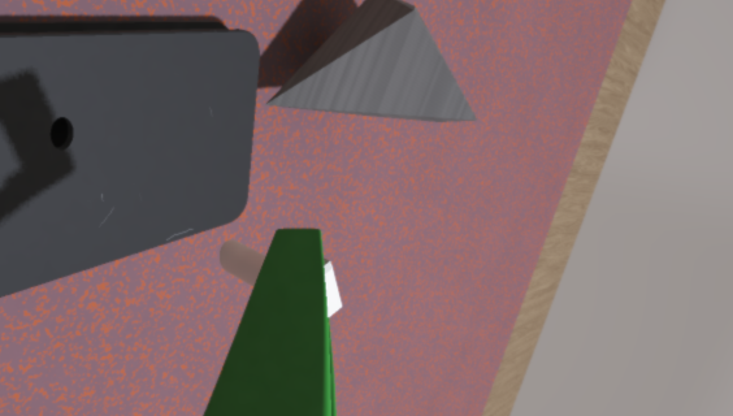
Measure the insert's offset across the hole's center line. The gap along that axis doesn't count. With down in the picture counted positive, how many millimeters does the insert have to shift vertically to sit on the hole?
-8 mm

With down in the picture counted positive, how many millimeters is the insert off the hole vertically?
8 mm

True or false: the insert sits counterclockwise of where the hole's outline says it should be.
True.

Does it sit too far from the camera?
Yes.

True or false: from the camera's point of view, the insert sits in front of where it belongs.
False

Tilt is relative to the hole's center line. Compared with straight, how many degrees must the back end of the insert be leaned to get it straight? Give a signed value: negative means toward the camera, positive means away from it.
+10°
